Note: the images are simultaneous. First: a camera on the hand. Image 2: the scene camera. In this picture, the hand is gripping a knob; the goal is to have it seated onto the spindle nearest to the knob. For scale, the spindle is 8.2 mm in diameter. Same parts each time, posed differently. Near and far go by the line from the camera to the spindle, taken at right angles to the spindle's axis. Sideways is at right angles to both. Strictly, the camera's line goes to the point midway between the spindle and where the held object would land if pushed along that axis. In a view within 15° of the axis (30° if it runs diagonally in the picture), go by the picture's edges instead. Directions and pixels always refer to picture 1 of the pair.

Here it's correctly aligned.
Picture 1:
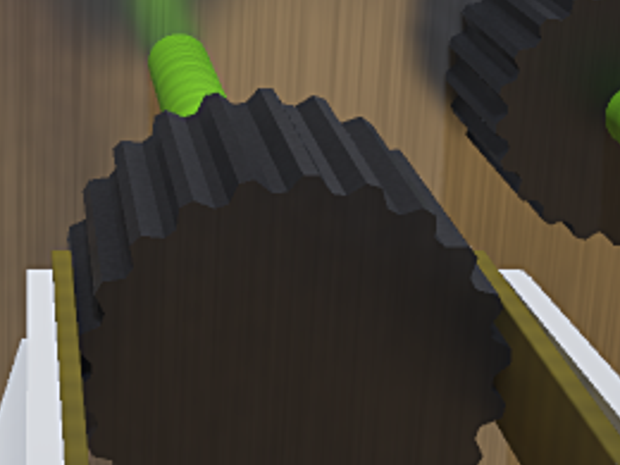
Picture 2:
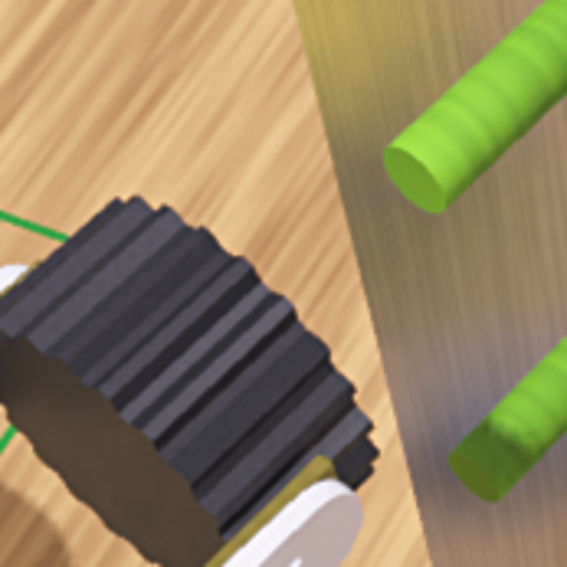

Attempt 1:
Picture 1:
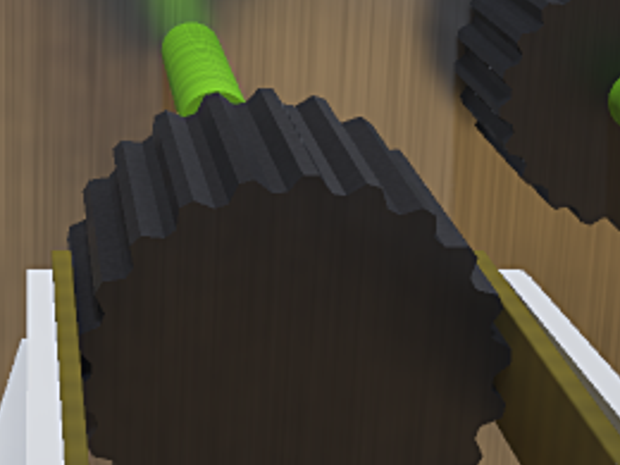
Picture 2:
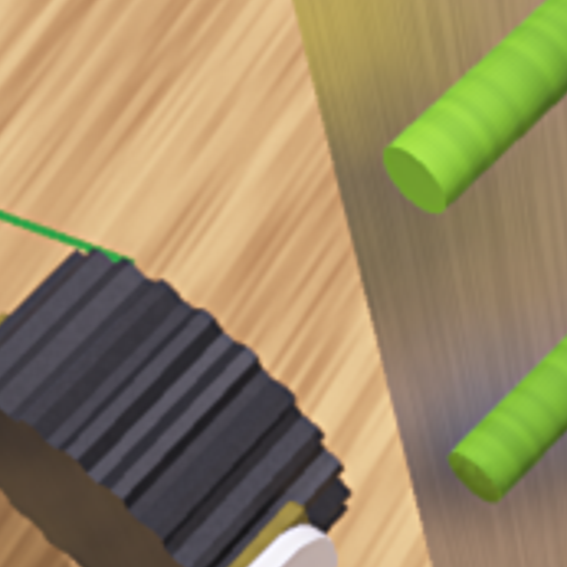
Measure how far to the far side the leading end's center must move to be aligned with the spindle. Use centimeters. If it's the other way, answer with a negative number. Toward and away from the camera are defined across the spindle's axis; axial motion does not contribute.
-0.20
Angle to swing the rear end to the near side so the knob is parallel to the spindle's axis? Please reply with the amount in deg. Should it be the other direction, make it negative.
3

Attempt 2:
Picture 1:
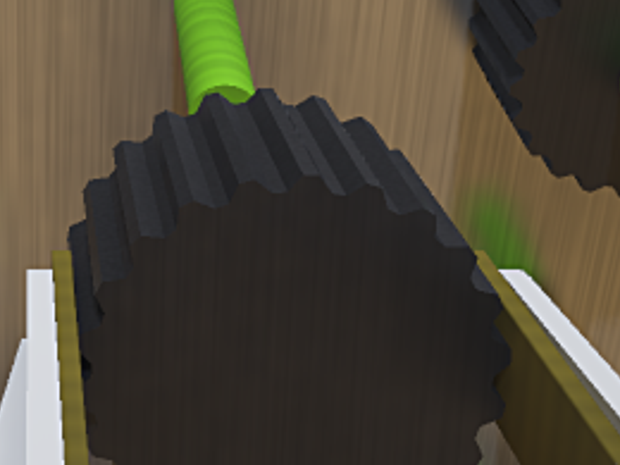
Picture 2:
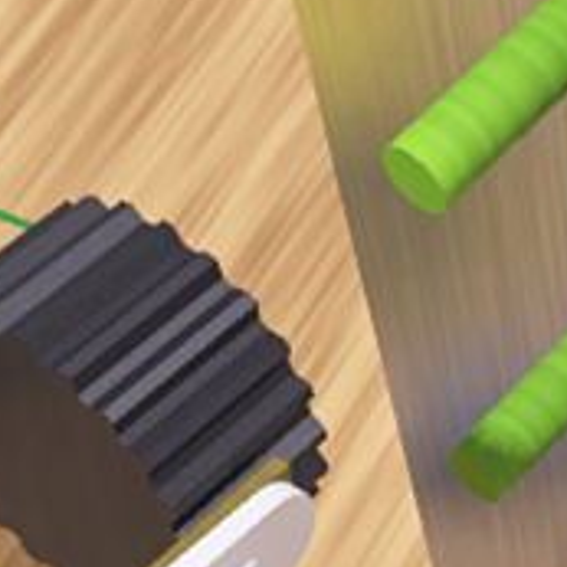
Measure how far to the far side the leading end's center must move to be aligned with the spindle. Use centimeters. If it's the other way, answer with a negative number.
0.33
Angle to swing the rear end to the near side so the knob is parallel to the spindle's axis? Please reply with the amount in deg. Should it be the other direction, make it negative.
-9

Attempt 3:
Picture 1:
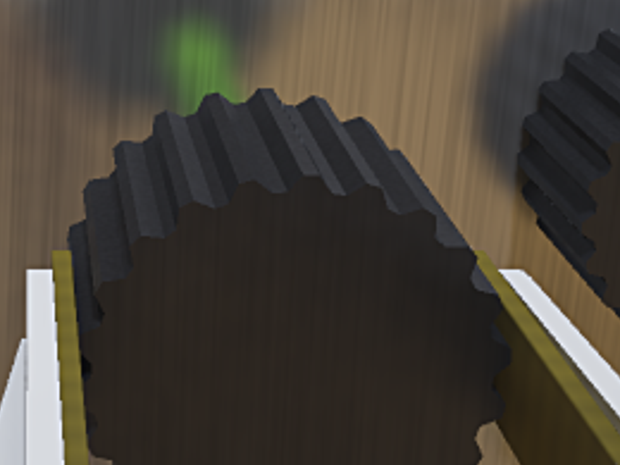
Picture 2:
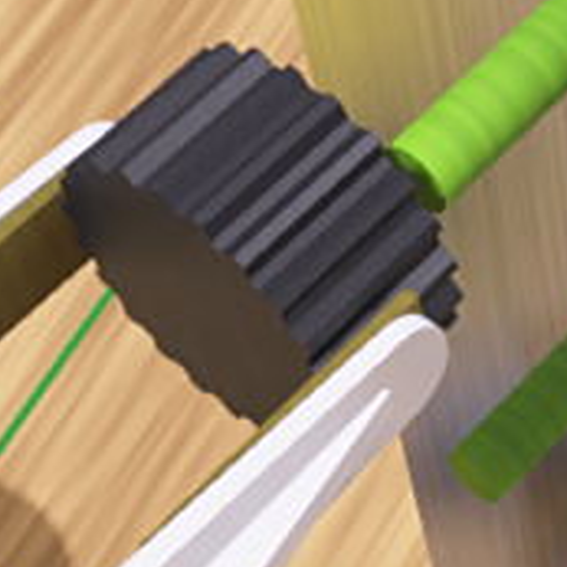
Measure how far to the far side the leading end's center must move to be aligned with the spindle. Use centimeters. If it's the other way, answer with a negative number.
0.43
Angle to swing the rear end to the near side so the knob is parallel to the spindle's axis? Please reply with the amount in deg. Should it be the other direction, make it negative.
0
